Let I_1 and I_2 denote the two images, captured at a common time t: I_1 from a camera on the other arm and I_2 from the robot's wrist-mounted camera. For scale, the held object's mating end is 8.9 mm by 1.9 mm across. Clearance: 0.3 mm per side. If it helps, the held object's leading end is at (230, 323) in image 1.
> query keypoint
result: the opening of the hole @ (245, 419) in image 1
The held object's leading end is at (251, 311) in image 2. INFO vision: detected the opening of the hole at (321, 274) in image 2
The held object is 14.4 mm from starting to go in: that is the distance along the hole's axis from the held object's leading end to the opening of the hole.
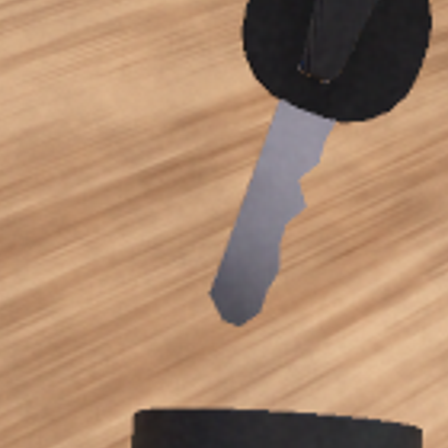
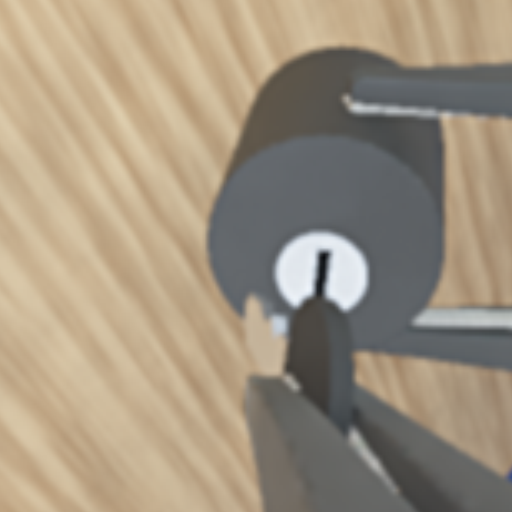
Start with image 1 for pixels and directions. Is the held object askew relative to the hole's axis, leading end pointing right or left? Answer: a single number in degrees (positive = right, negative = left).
-18

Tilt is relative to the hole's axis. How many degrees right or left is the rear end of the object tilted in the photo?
18° right.
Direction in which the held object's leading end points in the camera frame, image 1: [-0.33, 0.92, 0.21]
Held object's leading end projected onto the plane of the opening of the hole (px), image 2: (263, 270)
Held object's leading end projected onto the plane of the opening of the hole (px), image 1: (224, 422)

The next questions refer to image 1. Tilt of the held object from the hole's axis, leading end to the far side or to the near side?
Far side

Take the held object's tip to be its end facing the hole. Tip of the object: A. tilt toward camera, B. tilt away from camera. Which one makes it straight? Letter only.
A
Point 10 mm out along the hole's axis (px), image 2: (316, 302)
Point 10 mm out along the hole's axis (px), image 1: (249, 346)

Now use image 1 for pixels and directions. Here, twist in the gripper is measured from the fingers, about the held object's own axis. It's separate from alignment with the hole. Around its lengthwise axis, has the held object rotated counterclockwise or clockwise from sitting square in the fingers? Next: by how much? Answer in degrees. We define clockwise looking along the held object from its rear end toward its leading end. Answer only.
0°
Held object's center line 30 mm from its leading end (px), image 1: (301, 128)
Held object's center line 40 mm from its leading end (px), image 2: (303, 390)

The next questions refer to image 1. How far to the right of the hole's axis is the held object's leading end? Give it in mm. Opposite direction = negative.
-3

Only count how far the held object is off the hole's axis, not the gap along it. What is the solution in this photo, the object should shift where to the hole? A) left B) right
B

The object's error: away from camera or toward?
Away from the camera.

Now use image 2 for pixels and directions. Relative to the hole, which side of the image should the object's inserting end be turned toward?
Right

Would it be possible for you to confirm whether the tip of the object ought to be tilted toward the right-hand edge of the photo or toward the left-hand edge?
It ought to be tilted toward the right-hand edge.
